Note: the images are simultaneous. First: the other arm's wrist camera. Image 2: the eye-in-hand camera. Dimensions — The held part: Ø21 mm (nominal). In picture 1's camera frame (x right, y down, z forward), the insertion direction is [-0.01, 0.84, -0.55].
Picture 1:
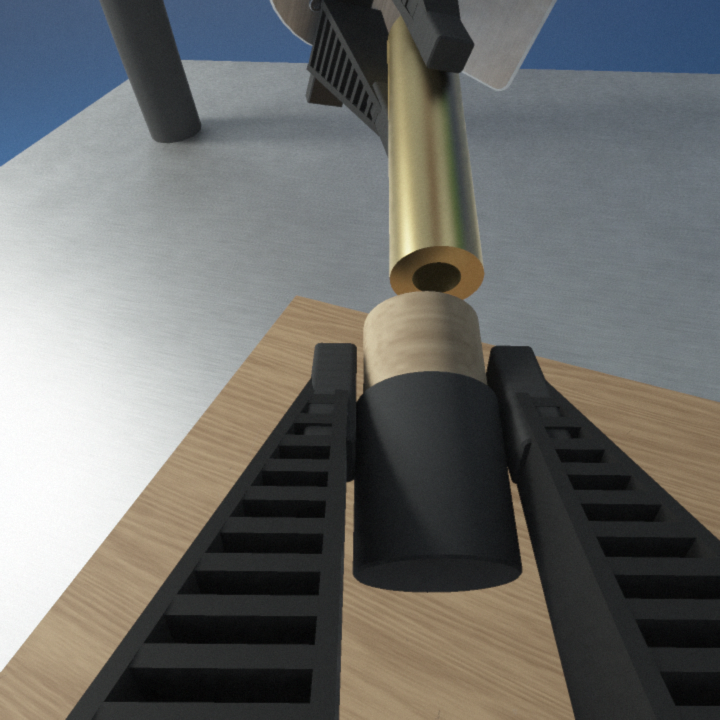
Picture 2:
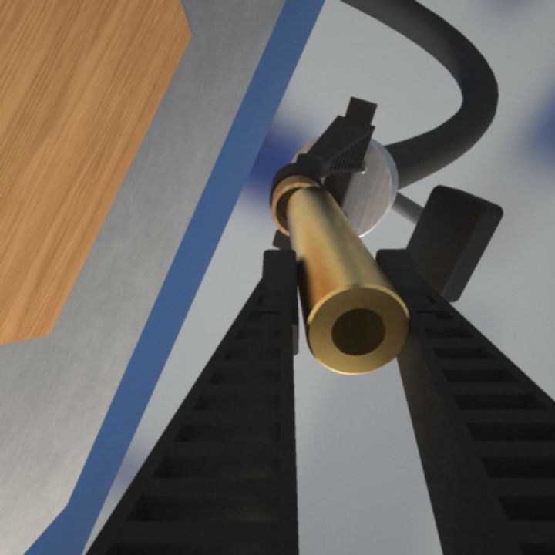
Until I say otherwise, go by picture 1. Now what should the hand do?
Move the held part 4.3 mm left and 2.9 mm away from the camera. Then push it straight in.
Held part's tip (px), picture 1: x=436, y=278
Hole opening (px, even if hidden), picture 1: x=420, y=328
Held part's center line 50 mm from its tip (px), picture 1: x=426, y=135
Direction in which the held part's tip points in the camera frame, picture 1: [-0.02, 0.85, -0.52]
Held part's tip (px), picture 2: x=311, y=211
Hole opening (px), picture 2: x=299, y=211
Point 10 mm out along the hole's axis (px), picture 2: x=300, y=217
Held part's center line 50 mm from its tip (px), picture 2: x=327, y=252
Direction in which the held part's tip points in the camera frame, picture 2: [-0.03, -0.39, 0.92]
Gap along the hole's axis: 11.3 mm
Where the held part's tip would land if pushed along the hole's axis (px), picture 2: x=309, y=205
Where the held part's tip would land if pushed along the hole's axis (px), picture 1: x=440, y=318
